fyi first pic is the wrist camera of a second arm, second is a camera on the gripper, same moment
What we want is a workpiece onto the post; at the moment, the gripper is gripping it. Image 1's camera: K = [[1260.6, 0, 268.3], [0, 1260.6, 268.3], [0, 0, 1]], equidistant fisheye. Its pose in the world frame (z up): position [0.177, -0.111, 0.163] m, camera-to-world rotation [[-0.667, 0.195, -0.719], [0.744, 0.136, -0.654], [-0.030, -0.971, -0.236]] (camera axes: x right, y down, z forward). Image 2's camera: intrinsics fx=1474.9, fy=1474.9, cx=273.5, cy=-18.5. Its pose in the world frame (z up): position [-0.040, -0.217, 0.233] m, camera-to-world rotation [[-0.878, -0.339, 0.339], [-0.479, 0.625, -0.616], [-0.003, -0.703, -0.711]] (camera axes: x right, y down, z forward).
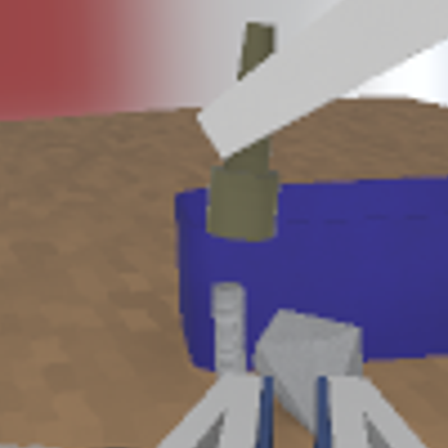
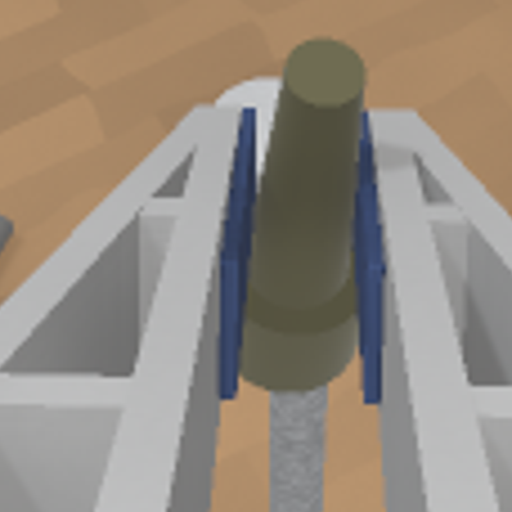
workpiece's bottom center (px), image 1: [239, 234]
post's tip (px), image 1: [227, 286]
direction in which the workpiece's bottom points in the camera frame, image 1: [-0.10, 0.97, 0.21]
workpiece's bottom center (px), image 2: [287, 323]
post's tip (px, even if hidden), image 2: [298, 355]
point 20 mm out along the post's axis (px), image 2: [300, 243]
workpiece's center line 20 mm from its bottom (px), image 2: [302, 222]
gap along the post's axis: 11.4 mm
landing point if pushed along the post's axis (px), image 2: [286, 384]
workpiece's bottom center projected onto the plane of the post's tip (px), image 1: [241, 288]
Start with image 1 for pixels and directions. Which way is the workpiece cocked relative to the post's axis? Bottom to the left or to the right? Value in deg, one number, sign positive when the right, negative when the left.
-8
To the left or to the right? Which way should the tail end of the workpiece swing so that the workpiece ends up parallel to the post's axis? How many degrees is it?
8 degrees left
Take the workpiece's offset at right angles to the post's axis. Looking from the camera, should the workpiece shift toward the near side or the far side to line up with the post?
Far side
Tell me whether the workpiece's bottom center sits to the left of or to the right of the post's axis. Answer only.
right
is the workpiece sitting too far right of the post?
yes
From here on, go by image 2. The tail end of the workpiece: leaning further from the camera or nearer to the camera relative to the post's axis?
nearer
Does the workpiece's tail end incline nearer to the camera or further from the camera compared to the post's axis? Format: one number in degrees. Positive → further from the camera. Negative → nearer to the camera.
-7
